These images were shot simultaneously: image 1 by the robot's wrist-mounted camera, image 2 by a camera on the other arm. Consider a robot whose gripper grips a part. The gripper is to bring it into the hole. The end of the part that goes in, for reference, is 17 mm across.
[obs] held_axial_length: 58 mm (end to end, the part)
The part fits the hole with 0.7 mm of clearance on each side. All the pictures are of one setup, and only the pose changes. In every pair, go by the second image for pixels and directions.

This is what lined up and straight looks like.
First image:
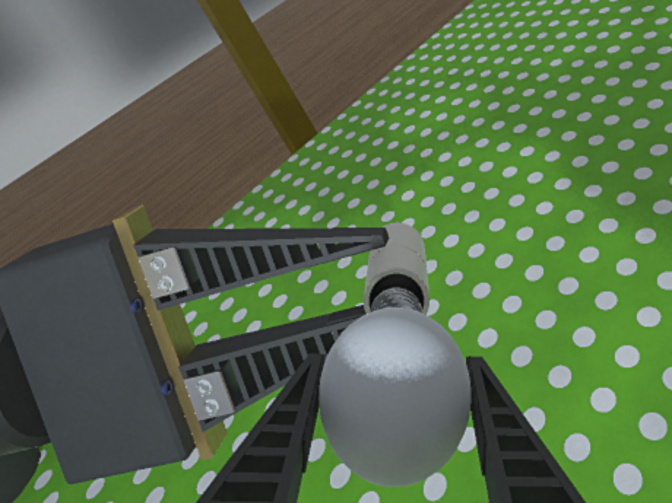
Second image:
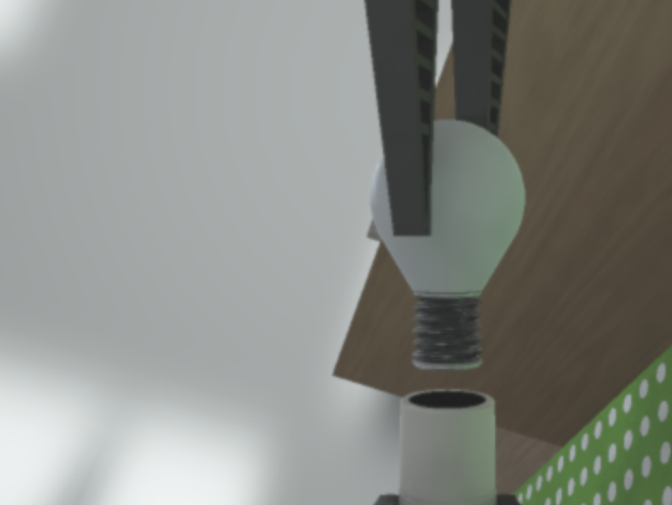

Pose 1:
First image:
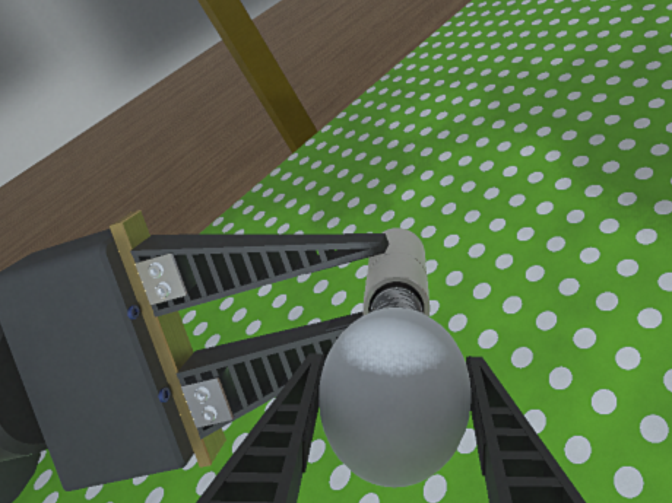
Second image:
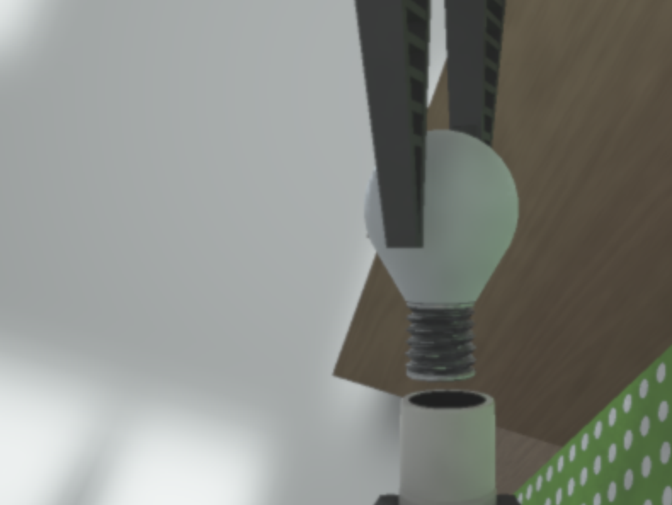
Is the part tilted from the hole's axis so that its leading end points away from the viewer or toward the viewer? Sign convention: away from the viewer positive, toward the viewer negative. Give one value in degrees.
0

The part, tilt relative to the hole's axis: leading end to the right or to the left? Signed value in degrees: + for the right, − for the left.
0

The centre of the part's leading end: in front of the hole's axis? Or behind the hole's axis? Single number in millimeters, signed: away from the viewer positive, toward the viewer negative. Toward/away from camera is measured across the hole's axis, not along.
+0.6

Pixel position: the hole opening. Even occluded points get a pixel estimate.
(447, 399)

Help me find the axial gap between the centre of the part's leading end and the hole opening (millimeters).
5.2

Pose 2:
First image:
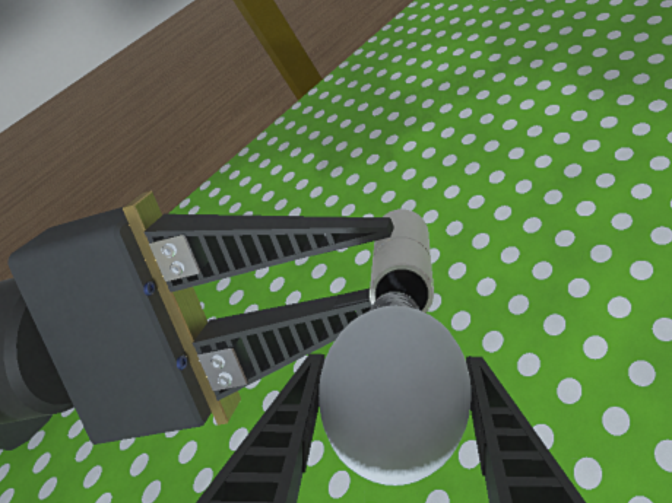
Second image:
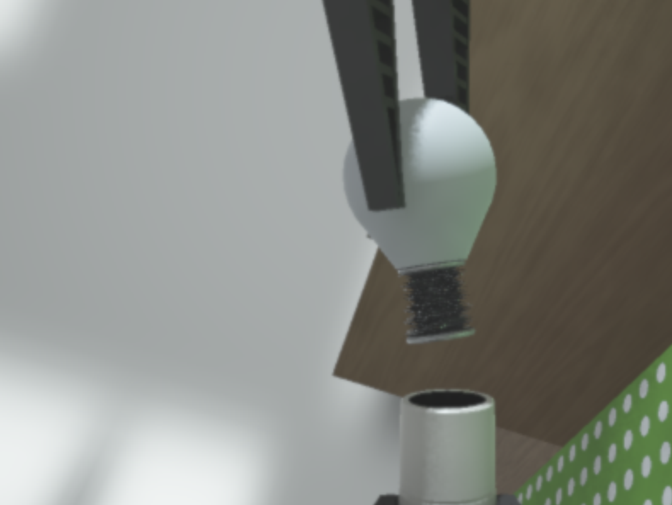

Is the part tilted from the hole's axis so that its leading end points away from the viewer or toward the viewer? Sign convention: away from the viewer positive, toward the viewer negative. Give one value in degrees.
-4

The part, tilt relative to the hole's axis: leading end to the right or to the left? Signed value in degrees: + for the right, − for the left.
+8

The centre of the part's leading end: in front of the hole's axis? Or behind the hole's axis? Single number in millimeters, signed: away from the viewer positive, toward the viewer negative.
-2.0

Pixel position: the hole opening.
(447, 399)

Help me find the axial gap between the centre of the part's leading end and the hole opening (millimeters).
13.9

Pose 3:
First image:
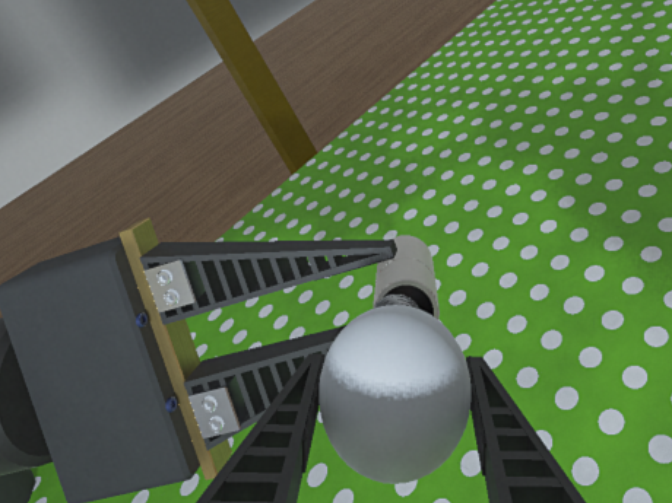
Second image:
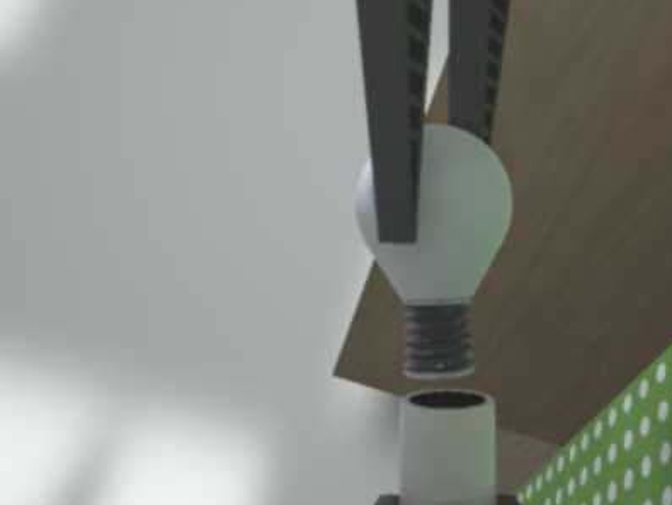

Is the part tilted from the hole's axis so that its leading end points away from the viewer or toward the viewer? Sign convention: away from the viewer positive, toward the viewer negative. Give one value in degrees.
-1

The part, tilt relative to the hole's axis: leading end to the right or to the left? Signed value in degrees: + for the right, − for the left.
+2

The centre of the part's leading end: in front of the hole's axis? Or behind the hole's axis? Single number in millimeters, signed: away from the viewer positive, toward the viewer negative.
-2.7

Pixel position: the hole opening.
(447, 399)

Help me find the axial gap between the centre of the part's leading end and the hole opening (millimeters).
6.2

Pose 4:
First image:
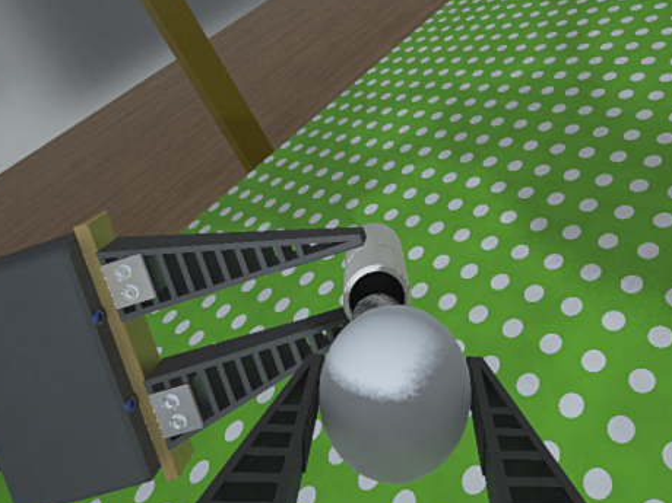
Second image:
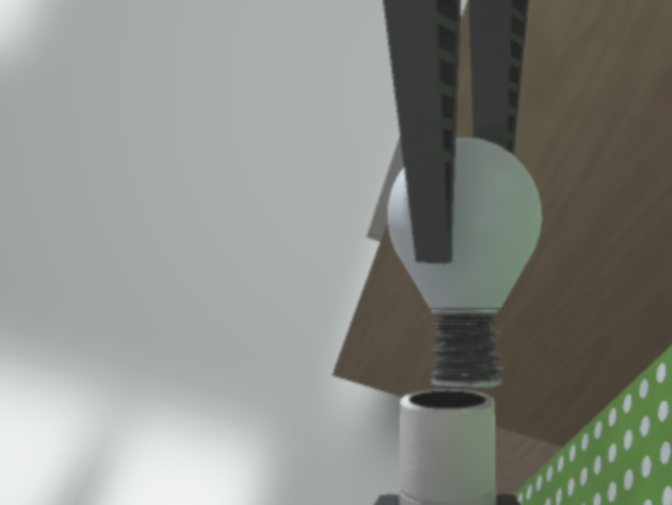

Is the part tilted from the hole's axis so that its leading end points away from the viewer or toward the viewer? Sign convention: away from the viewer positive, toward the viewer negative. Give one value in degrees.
-5

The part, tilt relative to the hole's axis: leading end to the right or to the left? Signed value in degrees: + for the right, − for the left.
0

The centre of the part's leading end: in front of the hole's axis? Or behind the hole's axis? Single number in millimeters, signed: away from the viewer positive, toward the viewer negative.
-1.6

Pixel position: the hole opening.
(447, 399)

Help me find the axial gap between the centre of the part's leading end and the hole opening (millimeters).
3.7

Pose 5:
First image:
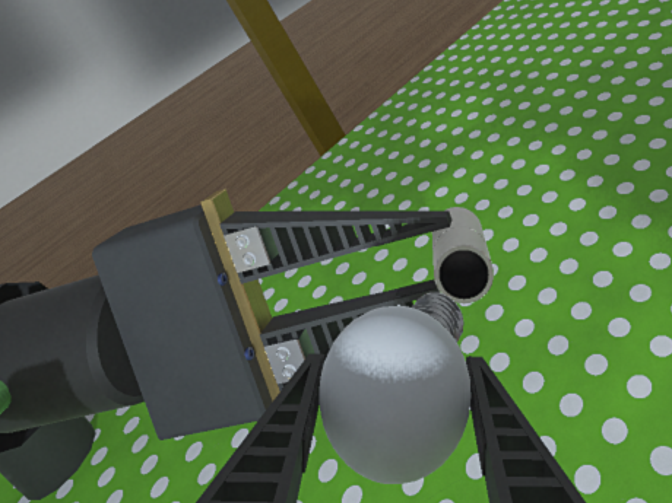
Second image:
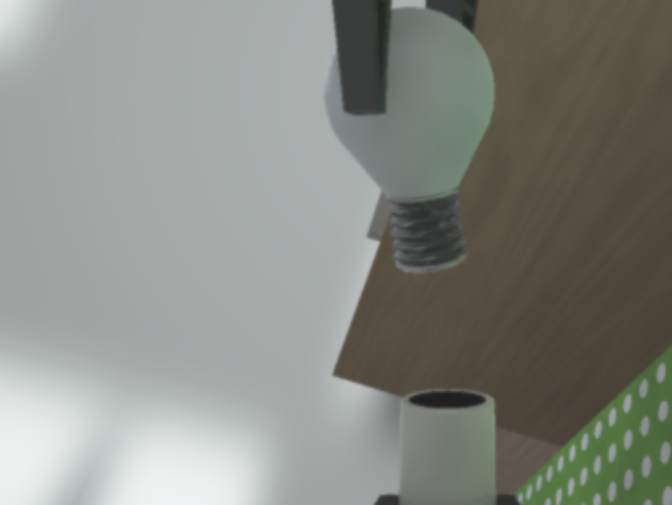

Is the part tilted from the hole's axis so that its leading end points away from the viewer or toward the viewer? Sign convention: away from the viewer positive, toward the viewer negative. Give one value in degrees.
+16

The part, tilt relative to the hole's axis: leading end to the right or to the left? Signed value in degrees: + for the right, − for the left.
+7

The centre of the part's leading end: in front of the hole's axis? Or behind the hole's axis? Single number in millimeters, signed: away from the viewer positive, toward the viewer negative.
-9.4

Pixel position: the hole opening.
(447, 399)

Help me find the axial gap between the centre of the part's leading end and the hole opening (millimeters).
31.9
